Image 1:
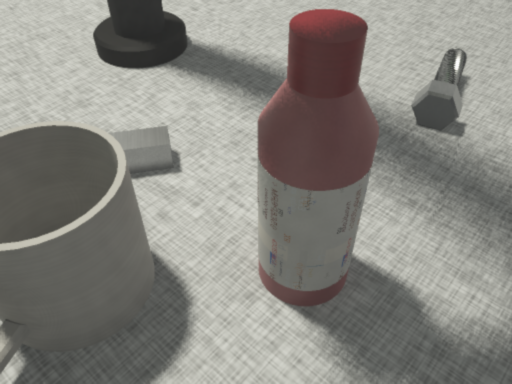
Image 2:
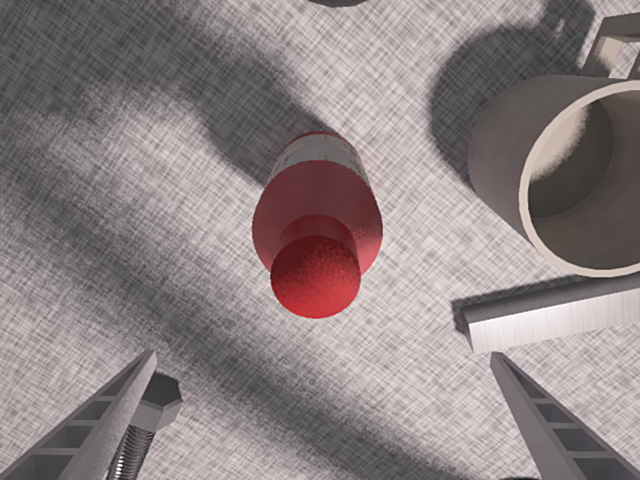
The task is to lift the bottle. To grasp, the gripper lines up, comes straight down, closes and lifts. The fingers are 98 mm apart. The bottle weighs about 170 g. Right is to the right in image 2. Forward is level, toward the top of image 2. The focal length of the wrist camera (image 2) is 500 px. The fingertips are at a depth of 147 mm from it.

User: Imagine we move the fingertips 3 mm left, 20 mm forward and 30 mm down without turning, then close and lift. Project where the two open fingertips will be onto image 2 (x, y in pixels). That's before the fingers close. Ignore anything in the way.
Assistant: (169, 256) and (460, 257)

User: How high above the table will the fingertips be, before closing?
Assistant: 129 mm

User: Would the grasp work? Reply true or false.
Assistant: true

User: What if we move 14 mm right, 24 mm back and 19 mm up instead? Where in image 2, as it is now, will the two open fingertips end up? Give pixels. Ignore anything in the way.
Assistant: (193, 473) and (552, 475)

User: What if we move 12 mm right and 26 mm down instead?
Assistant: (213, 314) and (500, 315)
